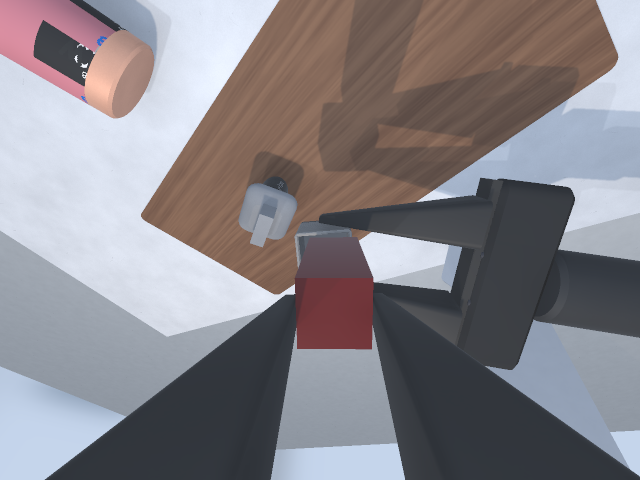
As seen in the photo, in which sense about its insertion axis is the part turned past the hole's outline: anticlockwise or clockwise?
clockwise
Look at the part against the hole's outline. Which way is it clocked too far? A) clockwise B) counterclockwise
A
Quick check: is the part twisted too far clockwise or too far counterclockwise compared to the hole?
clockwise
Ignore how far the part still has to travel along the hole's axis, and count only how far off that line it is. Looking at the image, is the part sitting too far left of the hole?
No
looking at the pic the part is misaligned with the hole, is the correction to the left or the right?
to the left
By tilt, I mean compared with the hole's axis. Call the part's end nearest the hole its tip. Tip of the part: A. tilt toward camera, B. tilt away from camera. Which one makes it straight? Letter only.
A
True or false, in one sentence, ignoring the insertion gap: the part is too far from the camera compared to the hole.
False, it is not too far from the camera.
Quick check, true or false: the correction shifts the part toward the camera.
False
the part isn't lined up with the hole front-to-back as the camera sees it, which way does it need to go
back, away from the camera
